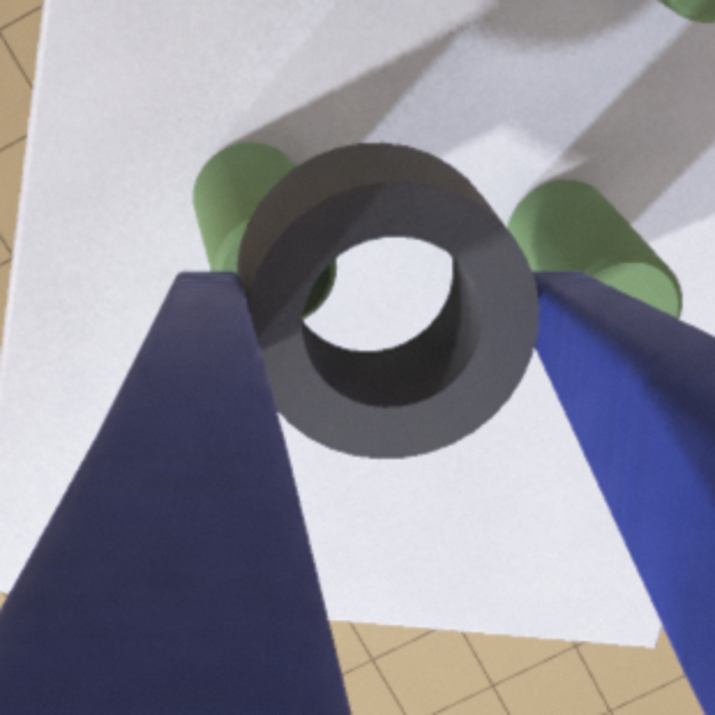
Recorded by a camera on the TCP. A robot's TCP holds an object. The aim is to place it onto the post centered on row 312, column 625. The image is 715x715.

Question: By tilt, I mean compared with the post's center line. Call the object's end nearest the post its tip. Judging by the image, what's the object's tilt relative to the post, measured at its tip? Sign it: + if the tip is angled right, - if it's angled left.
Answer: 3°

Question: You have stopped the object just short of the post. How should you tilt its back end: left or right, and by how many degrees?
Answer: Right, 3°

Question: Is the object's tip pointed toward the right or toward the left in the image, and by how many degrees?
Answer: Toward the right, 3°

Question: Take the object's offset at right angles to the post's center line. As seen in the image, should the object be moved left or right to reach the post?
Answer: Right

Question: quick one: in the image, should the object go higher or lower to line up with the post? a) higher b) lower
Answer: b

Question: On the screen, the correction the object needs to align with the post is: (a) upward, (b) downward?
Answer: (b) downward

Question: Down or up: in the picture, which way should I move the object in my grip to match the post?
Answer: down

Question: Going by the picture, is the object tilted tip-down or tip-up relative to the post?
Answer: tip-down

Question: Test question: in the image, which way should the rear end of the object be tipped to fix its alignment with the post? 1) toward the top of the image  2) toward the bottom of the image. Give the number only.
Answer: 2

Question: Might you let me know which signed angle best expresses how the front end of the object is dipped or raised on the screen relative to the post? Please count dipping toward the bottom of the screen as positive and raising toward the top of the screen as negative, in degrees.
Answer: +5°
